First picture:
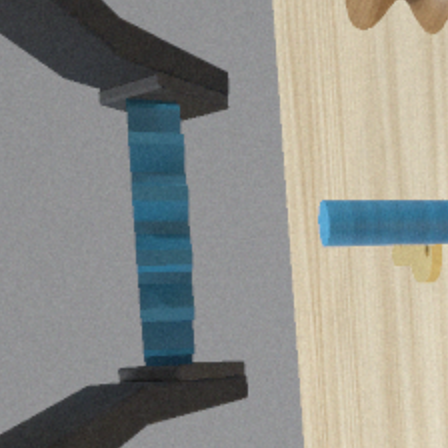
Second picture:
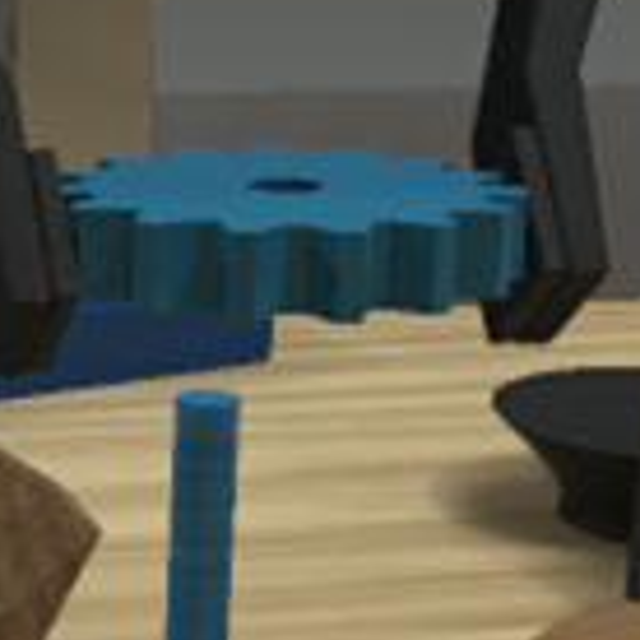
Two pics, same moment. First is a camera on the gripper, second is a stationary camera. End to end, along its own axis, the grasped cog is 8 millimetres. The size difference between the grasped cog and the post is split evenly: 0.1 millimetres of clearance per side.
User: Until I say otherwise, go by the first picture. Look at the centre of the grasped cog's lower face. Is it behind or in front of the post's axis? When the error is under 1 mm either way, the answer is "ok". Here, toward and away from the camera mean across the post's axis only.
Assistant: Behind
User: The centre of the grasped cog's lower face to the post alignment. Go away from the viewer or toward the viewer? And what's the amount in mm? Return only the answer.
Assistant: Toward, 26.3 mm
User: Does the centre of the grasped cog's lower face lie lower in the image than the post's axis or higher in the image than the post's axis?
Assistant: Lower
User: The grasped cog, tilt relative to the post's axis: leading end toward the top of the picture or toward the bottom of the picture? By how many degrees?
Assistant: Down, 1 deg
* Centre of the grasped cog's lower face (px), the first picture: [184, 236]
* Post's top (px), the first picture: [323, 223]
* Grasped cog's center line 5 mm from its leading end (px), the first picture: [154, 236]
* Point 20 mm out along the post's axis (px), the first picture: [187, 225]
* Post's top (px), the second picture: [207, 397]
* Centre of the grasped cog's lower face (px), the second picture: [280, 269]
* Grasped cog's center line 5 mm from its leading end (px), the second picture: [282, 217]
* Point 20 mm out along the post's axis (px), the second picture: [216, 210]
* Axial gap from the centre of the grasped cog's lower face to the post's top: 19.3 mm
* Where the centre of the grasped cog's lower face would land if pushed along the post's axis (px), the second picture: [268, 465]
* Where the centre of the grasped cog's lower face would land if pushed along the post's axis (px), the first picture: [292, 234]
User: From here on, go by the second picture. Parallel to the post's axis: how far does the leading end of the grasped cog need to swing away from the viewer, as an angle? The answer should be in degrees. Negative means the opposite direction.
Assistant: 0
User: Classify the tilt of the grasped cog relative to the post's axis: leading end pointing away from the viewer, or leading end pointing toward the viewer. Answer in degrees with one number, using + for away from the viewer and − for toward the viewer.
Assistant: 0
